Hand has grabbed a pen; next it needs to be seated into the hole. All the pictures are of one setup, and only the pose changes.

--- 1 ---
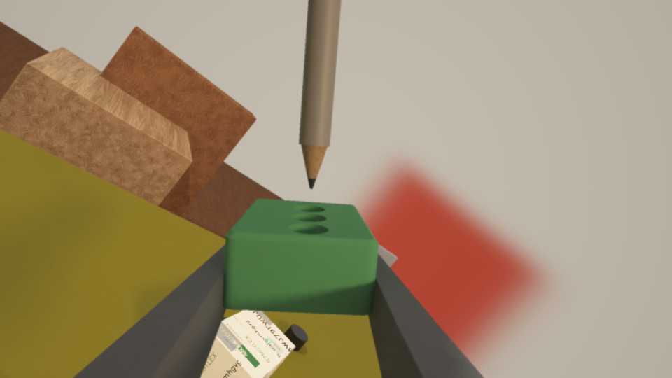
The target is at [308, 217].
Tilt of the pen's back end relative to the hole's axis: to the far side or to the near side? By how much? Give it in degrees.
0.0 deg

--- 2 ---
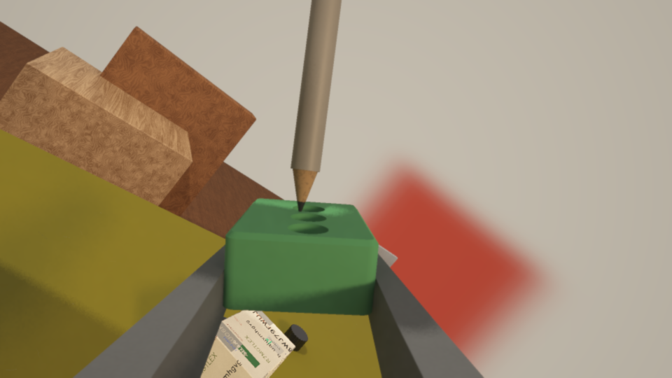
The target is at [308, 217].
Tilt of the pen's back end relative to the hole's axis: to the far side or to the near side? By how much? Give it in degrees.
Far side, 6.8 deg

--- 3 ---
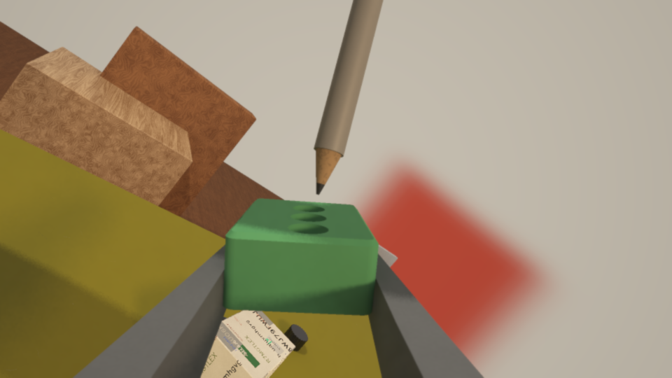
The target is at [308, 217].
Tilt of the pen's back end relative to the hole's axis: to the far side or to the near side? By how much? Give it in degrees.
Far side, 14.5 deg

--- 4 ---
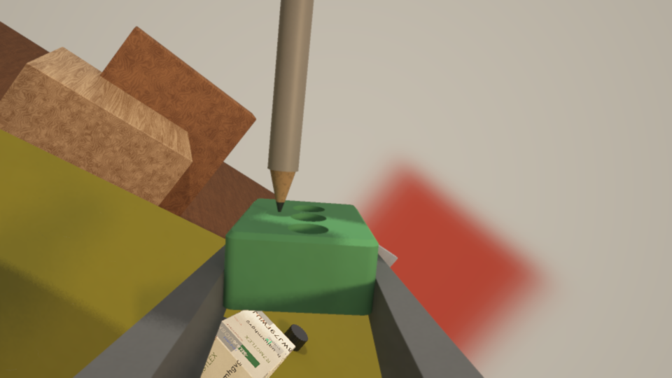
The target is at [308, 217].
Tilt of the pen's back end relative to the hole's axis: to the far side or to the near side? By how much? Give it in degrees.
Near side, 0.6 deg

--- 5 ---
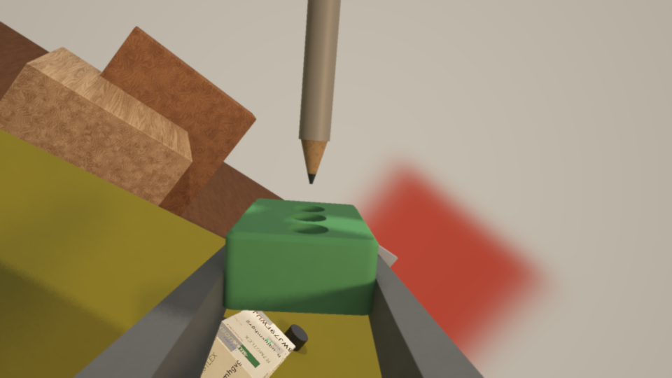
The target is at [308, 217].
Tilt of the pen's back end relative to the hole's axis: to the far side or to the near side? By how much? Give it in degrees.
0.0 deg

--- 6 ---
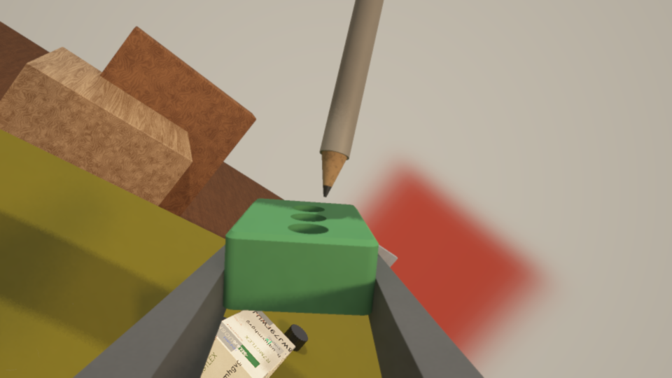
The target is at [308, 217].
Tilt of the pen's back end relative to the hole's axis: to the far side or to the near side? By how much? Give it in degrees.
Far side, 18.6 deg

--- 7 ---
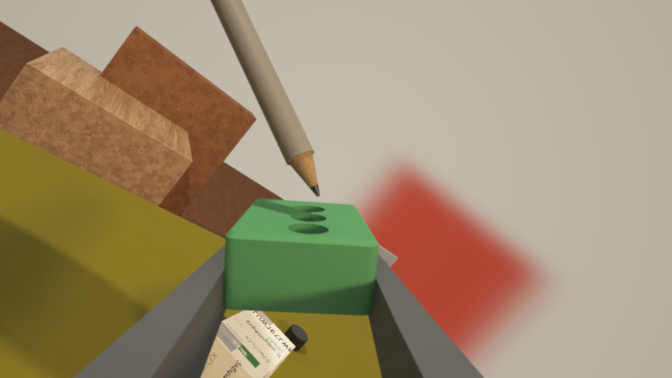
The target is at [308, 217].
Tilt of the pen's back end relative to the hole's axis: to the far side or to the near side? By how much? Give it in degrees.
Far side, 19.2 deg
